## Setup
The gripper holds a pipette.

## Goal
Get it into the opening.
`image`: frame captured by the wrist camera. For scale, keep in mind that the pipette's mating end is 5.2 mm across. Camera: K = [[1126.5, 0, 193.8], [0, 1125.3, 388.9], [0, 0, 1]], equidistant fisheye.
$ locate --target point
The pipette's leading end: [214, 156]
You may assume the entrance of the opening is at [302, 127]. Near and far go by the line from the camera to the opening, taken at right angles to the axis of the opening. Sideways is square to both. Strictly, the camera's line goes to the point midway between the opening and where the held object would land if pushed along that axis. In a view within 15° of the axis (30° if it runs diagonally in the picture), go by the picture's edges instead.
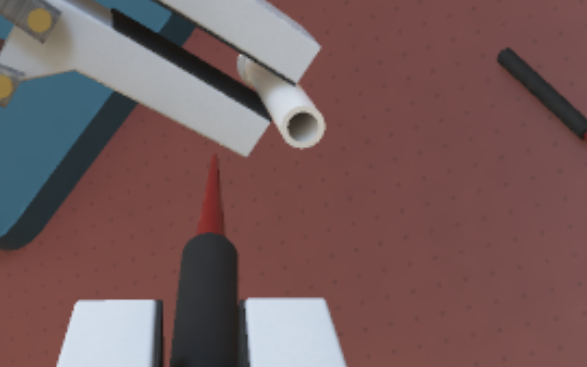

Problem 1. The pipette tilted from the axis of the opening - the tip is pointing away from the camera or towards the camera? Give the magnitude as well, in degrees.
4° away

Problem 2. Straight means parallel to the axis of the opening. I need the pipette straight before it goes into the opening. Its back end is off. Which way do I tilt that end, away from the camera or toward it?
Away from the camera.

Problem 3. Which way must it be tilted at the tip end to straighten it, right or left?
left

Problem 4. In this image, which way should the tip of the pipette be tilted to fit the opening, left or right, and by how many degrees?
Left, 6 degrees

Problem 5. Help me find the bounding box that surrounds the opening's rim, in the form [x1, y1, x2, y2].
[287, 112, 318, 142]

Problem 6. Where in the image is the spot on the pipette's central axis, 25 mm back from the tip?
[212, 200]

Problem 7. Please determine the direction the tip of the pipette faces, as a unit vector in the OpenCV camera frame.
[0.03, -0.48, 0.87]

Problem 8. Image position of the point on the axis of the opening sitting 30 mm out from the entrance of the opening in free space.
[336, 178]

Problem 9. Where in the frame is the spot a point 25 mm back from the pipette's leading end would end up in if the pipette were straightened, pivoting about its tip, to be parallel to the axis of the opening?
[231, 201]

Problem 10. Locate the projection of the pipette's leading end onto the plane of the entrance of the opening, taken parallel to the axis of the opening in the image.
[214, 155]

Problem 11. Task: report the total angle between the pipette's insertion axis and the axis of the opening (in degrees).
7
